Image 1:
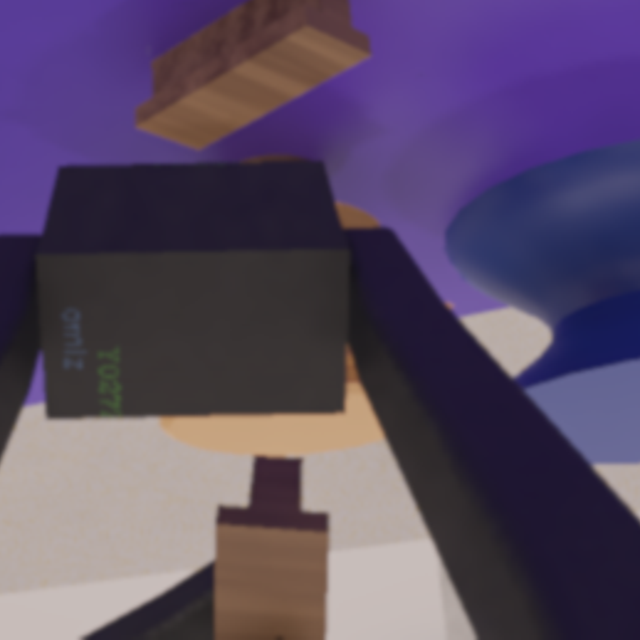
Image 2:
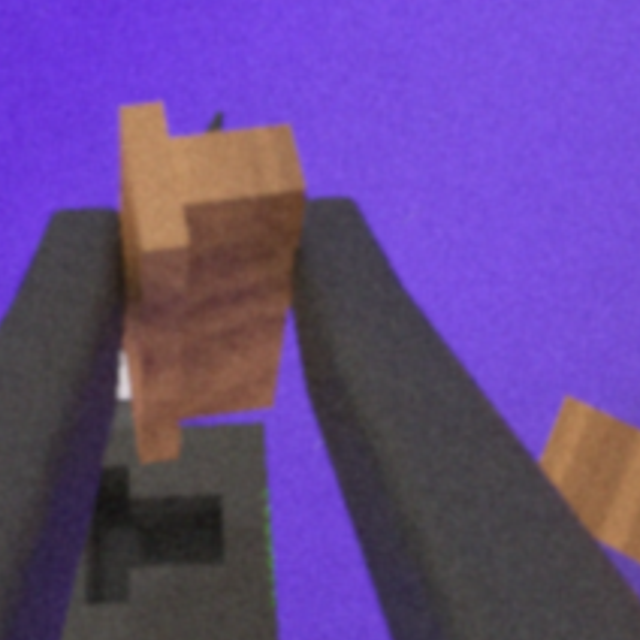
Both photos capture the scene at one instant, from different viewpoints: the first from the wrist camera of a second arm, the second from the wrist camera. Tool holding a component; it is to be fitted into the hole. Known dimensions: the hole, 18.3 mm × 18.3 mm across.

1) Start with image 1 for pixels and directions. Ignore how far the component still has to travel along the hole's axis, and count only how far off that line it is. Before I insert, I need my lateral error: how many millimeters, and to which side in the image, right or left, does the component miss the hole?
6.5 mm, right
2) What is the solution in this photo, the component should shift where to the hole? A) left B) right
A
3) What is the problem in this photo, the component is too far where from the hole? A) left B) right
B
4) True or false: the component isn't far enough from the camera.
False
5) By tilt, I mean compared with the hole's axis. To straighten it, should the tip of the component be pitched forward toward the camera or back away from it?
The tip should be pitched back away from the camera.
